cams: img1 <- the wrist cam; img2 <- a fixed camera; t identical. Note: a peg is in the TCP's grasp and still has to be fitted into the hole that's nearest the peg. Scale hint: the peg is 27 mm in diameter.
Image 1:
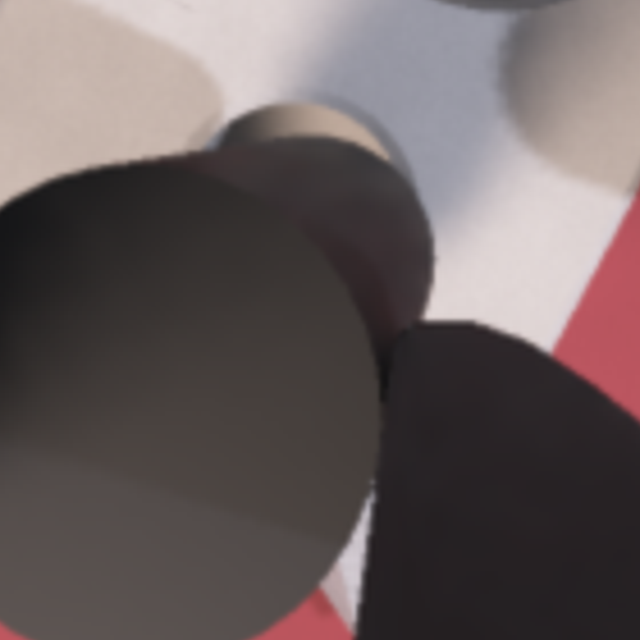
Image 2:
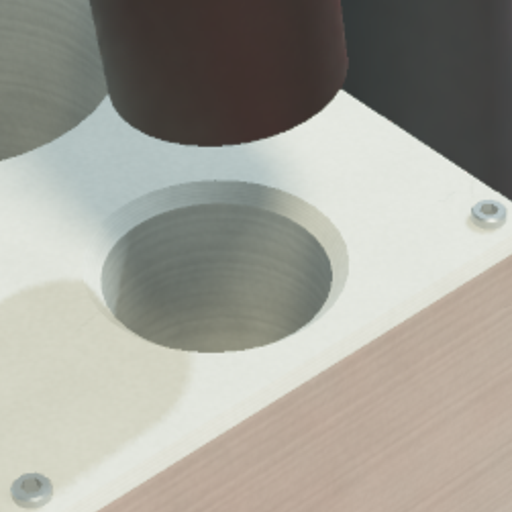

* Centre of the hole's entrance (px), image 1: (291, 215)
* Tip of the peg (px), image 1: (311, 258)
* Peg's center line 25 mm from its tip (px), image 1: (288, 278)
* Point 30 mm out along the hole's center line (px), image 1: (269, 259)
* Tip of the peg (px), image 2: (227, 73)
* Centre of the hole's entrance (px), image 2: (216, 263)
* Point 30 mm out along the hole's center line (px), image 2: (205, 53)
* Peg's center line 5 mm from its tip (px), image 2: (221, 35)
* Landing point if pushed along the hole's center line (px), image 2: (235, 243)
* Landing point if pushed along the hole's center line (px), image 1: (325, 222)

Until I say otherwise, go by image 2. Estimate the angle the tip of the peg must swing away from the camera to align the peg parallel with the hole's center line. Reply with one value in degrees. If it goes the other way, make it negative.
+1

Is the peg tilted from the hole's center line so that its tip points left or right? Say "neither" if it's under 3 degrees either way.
Right

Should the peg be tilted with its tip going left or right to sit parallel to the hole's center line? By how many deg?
Left, 6 degrees

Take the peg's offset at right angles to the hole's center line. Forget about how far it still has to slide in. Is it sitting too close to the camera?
No

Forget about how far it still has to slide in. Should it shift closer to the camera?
Yes

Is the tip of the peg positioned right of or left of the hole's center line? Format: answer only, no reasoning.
Right

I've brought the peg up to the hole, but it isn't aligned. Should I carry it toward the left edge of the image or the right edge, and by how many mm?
The left edge, 2.3 mm
